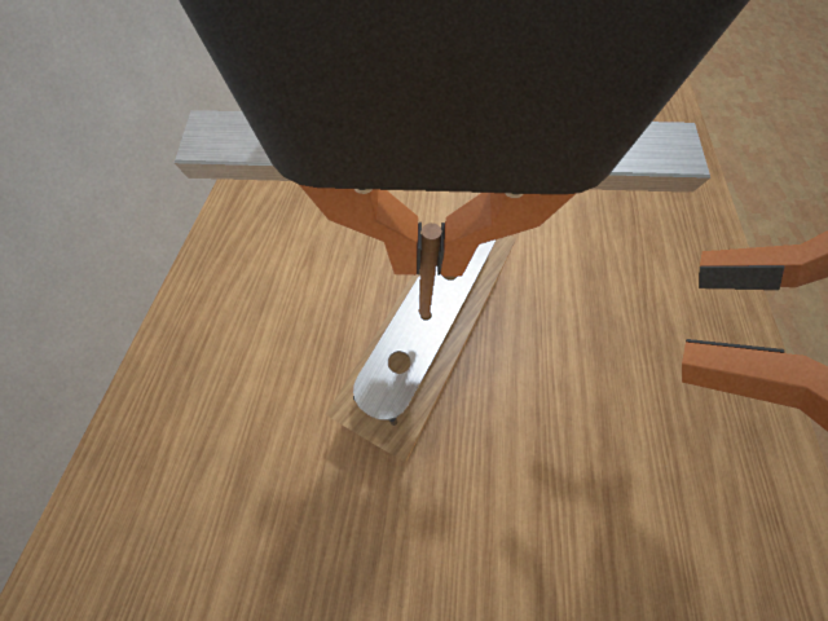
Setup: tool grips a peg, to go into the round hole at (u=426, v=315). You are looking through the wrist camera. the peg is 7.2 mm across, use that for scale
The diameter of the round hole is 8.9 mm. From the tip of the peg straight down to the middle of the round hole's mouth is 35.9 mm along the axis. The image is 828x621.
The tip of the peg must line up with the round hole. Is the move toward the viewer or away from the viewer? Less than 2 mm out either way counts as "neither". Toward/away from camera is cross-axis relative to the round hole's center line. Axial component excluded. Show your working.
Tip at (424, 311), round hole at (426, 315)
Gap along the axis ≈ 35.9 mm
Pushed straight in, it lands at (422, 334)
Its miss has a component of 19.1 px toward the viewer
Scale that way ≈ 1.38 px/mm
Offset = 19.1 / 1.38 = 13.8 mm
So: Away
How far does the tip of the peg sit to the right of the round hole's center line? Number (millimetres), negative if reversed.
-1.1
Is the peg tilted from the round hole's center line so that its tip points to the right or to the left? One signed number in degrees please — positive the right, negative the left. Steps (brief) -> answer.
Tip at (424, 311)
50 mm back along its center line: (428, 263)
If it were straight, that would be at (428, 262)
The difference has a component of 0.8 px to the right
At about 2.38 px/mm, that's 0.8 / 2.38 = 0.3 mm
Its tail end leans asin(0.3 / 50) = 0° that way
So: 0
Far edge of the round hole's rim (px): (426, 309)
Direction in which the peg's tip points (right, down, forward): [-0.01, 0.40, 0.92]
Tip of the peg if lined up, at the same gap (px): (428, 289)
